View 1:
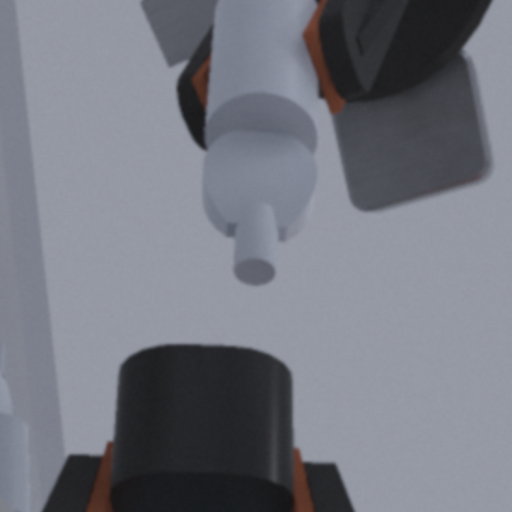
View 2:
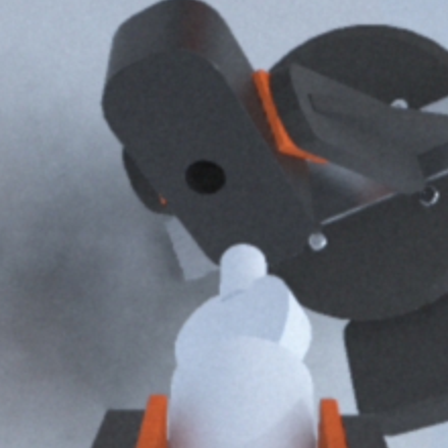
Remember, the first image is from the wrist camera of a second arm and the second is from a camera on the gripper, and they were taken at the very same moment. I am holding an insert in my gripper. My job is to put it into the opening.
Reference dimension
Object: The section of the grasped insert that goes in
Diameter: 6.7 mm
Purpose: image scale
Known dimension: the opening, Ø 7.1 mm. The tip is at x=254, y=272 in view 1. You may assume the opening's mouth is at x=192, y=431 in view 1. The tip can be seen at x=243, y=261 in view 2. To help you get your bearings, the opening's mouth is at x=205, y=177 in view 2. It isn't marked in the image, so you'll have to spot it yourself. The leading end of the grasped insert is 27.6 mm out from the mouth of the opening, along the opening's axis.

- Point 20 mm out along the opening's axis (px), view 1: x=196, y=307
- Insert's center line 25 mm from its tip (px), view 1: x=260, y=149
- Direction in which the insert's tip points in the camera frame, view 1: [-0.04, 0.90, -0.43]
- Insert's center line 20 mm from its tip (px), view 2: x=242, y=352
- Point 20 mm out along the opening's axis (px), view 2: x=200, y=254
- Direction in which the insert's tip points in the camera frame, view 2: [-0.04, -0.76, 0.65]
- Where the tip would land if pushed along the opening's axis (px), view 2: x=245, y=152
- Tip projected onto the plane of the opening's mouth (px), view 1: x=253, y=437

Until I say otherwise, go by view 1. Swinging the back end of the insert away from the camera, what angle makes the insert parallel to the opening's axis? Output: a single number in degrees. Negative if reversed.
-3

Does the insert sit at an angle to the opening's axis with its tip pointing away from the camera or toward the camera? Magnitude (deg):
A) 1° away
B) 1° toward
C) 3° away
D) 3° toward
D

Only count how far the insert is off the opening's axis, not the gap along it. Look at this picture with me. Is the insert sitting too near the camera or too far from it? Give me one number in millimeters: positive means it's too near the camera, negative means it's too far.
-1.5 mm

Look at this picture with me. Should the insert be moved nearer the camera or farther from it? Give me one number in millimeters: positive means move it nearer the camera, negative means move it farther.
+1.5 mm

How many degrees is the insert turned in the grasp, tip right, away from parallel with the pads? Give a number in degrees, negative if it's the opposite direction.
-1

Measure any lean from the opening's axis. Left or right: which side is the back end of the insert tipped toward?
Right

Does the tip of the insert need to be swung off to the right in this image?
Yes.

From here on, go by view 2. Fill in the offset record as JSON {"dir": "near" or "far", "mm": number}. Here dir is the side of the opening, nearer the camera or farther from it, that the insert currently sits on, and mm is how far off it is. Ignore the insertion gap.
{"dir": "near", "mm": 5.7}
